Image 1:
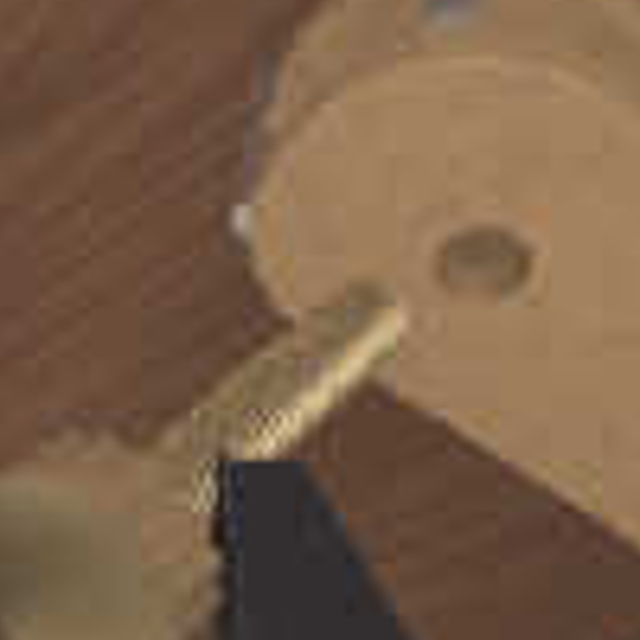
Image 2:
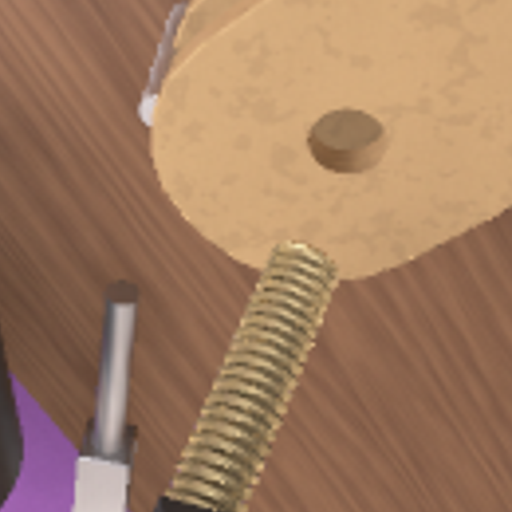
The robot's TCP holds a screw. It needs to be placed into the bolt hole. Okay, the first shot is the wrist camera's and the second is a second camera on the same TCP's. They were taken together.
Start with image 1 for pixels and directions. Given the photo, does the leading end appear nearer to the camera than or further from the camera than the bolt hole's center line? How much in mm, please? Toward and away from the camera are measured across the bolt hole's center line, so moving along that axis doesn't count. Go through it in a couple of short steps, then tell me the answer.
Image 1: leading end at (373, 314), bolt hole at (482, 265)
Image 2: leading end at (306, 260), bolt hole at (347, 142)
Let g be the gap along the axis, d the offset away from image 1's camera, and s the offset to the right in image 1
s ≈ -9.6 mm
In image 1 it looks 4.3 mm out along the axis: 0.64 g + 0.77 d + 0.04 s = 4.3
In image 2 it looks -4.7 mm across the axis (right is positive): 0.97 d + 0.24 s = -4.7
Solving: g = 10.3 mm, d = -2.5 mm
=> nearer, 2.5 mm

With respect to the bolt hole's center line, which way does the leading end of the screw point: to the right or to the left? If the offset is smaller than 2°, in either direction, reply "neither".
right

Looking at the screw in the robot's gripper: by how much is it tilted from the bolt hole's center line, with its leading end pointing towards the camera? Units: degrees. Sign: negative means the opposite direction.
-16
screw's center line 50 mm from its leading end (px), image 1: (65, 584)
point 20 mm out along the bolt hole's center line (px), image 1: (478, 411)
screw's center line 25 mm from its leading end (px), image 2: (216, 476)
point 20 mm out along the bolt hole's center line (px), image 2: (349, 258)
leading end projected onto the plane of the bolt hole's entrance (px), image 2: (308, 202)
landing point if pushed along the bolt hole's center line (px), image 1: (380, 243)

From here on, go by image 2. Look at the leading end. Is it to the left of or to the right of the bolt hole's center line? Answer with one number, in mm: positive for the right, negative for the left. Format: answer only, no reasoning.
-4.4

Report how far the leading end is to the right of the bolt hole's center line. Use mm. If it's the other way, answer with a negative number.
-4.4
